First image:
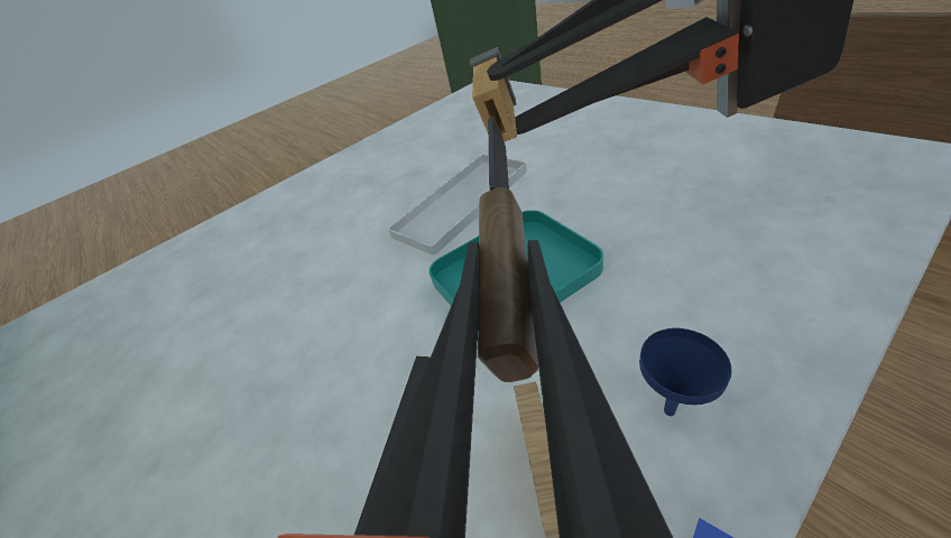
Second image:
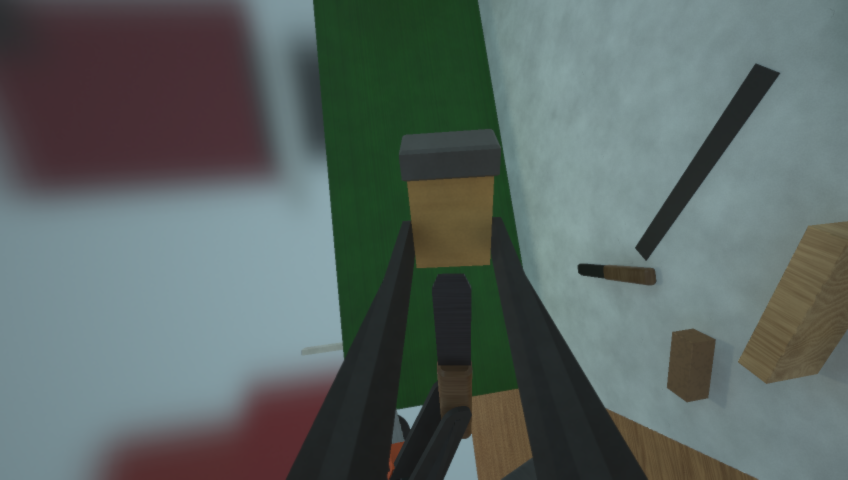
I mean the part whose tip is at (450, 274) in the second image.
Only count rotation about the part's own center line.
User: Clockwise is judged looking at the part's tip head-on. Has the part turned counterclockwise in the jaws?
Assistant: no

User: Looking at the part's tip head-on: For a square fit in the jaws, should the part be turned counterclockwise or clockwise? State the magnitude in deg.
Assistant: 21 deg counterclockwise

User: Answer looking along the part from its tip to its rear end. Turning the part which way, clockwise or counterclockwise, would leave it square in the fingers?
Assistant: counterclockwise

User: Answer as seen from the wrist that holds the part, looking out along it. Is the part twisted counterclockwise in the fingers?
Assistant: yes
